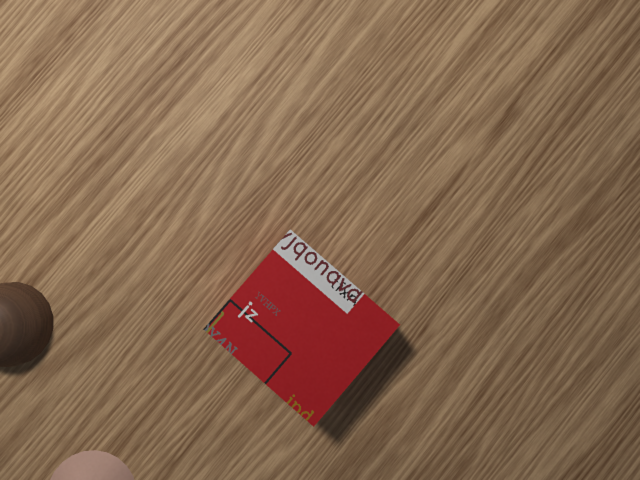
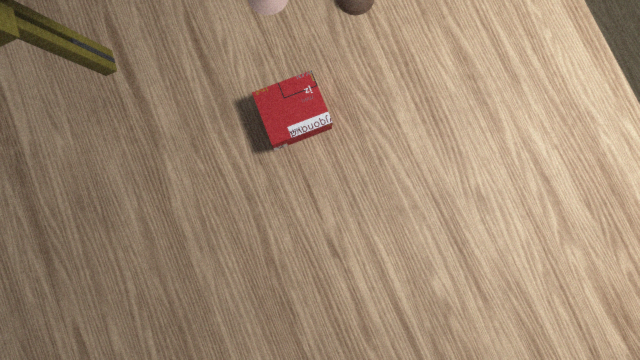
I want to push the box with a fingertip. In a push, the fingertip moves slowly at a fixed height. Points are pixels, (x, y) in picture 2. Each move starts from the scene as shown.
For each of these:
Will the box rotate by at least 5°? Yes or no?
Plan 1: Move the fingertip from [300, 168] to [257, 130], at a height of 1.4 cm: Yes
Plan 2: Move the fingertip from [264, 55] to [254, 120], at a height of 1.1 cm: Yes
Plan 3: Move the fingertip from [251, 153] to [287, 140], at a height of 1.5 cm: Yes
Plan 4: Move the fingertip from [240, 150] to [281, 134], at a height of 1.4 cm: Yes
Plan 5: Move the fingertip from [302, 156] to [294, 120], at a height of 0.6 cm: No
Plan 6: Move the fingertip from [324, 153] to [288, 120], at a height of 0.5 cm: Yes
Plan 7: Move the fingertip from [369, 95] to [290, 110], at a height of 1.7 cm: No
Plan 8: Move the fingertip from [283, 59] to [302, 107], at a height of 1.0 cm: Yes
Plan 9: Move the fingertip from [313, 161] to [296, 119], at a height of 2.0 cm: No
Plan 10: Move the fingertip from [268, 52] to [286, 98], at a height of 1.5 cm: No
